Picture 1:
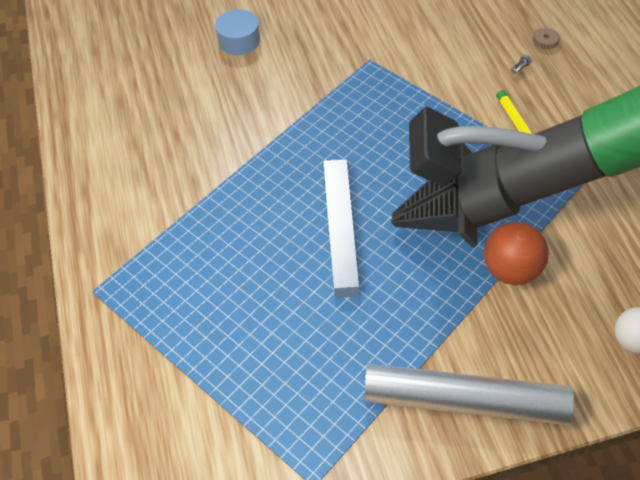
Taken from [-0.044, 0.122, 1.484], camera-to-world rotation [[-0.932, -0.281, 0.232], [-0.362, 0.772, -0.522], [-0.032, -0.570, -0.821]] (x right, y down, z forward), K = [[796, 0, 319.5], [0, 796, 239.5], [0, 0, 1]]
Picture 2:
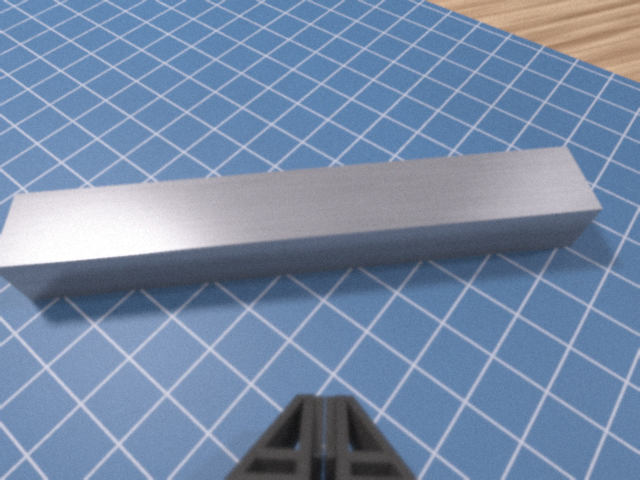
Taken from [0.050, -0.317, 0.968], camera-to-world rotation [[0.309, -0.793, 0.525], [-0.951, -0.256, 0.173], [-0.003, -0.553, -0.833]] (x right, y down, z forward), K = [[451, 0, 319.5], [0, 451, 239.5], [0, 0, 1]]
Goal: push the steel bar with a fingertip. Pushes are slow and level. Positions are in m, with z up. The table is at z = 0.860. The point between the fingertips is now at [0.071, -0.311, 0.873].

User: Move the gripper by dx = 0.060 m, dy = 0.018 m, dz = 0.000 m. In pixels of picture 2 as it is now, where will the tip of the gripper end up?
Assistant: [329, 175]

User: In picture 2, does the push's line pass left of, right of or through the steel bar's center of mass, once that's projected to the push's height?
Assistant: Right of it

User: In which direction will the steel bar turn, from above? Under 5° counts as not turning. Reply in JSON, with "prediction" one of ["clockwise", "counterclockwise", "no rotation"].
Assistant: {"prediction": "counterclockwise"}
